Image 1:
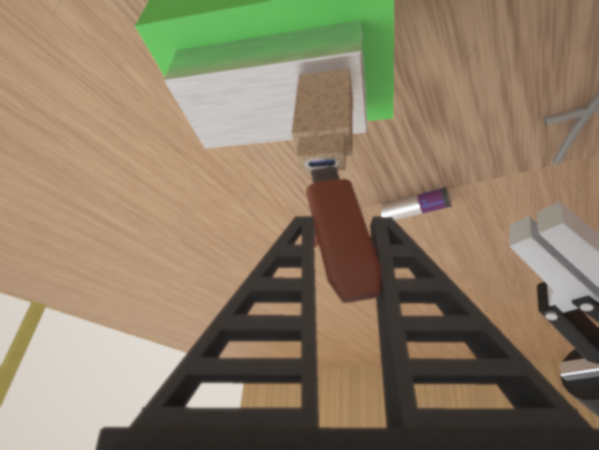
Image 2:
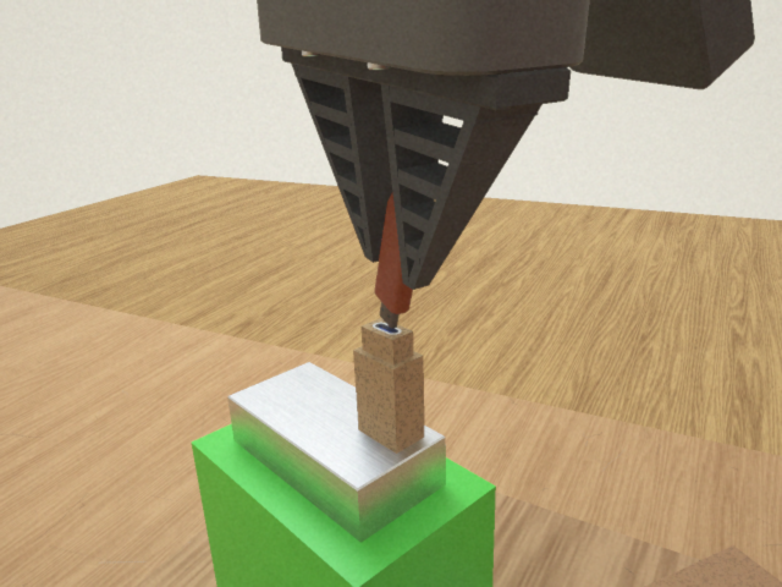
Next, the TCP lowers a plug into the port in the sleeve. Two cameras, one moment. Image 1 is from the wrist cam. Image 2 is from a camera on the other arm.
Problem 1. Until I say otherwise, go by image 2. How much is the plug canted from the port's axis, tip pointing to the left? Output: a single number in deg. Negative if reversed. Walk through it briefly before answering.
Tip at (387, 321)
20 mm back along its center line: (397, 262)
If it were straight, that would be at (385, 256)
The difference has a component of 12.1 px to the right
At about 3.56 px/mm, that's 12.1 / 3.56 = 3.4 mm
Its back end leans asin(3.4 / 20) = 10° that way, so its tip points to the left
Final answer: +10
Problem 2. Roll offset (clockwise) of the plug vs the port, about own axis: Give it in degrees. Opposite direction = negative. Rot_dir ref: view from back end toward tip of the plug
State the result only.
+12
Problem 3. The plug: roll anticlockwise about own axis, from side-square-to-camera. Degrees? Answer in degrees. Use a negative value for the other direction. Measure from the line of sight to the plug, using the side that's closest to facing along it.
+35
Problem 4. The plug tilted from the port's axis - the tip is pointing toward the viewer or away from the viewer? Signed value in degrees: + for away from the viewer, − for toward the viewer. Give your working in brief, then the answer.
If it were straight, the plug would be seen about 66° from end-on
It's seen about 55° from end-on
Its back end leans 66 - 55 = 11° toward the viewer, so its tip points away from the viewer
Final answer: +11
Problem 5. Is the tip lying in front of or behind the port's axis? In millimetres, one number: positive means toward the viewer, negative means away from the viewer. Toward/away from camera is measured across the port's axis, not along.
+0.4
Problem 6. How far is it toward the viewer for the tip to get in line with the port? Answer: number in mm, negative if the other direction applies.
-0.4
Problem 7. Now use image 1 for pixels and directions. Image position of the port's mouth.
(321, 163)
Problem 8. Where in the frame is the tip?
(323, 169)
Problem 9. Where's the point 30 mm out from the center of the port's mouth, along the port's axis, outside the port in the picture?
(316, 249)
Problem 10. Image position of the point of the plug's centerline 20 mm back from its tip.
(338, 222)
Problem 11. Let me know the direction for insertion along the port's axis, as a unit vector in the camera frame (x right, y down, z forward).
[0.08, -0.85, 0.52]
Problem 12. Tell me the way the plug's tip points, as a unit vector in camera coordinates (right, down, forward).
[-0.18, -0.81, 0.56]
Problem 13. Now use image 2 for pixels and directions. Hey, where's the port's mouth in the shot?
(386, 328)
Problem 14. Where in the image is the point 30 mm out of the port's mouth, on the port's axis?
(382, 230)
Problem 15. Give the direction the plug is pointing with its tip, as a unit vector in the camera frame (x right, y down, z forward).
[-0.14, 0.83, 0.54]
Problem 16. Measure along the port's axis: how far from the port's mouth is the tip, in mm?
2.6 mm
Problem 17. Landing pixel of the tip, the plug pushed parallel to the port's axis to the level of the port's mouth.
(388, 329)
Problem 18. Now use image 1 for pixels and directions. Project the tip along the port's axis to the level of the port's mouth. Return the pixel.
(323, 163)
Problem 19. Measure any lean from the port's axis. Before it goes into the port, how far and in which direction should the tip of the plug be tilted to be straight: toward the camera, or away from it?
3° toward the camera
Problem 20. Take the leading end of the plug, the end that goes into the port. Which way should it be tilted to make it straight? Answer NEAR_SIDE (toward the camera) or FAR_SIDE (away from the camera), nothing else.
NEAR_SIDE
